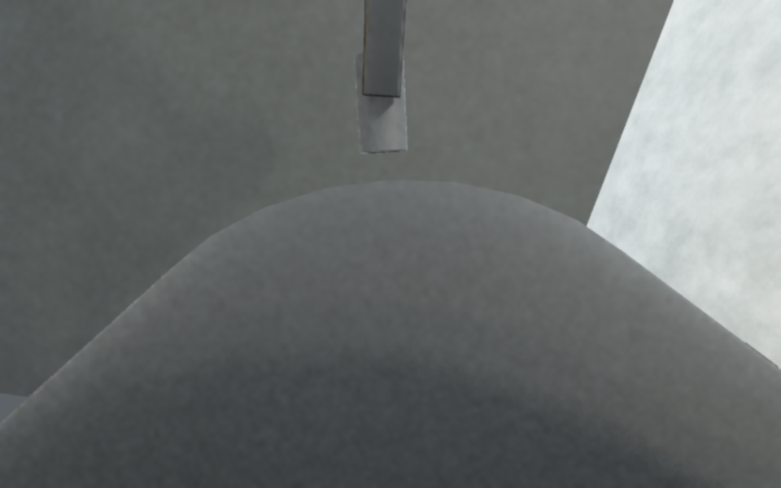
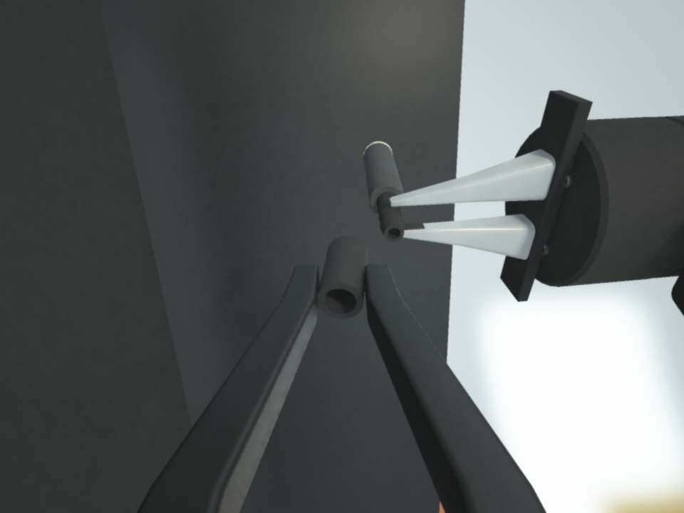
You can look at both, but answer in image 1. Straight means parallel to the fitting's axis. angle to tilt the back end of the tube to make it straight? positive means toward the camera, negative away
+6°
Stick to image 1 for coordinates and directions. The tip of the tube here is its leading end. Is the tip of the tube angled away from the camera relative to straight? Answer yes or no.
no
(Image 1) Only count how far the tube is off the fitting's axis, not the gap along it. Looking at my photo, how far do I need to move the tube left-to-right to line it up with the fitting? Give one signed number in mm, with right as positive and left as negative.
+1.8 mm
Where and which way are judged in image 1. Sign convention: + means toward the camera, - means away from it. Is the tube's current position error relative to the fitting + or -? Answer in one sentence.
The error is -.
